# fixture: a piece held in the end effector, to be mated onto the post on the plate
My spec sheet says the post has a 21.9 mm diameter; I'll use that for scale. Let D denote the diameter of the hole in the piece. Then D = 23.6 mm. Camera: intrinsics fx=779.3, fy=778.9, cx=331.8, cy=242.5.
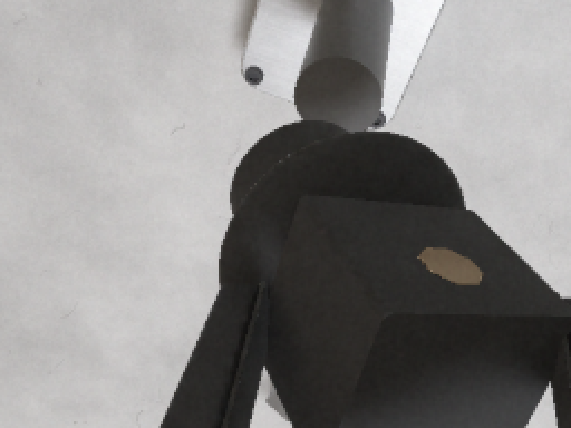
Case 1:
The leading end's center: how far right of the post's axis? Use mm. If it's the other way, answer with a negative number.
-3.6

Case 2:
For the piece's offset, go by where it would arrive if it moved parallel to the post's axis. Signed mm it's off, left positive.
3.6 mm

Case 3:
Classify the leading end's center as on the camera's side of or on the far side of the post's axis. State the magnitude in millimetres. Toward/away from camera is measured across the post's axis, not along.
camera's side, 1.5 mm

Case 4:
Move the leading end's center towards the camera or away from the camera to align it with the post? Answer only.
away

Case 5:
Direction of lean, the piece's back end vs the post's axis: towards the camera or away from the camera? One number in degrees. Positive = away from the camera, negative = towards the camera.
-9

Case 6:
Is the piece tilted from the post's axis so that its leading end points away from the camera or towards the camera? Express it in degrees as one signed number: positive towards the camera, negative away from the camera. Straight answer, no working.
-9

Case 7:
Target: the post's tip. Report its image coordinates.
(338, 98)

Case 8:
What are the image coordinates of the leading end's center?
(300, 186)

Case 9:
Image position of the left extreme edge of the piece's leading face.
(230, 185)

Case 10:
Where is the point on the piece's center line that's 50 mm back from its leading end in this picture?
(413, 345)

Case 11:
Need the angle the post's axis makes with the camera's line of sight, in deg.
28°

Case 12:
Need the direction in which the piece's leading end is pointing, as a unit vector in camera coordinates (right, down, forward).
[-0.37, -0.53, 0.76]

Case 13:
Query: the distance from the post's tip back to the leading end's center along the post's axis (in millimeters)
42.9 mm

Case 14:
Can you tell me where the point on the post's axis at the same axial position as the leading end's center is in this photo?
(316, 197)

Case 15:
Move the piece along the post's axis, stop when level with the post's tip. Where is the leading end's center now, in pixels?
(325, 89)
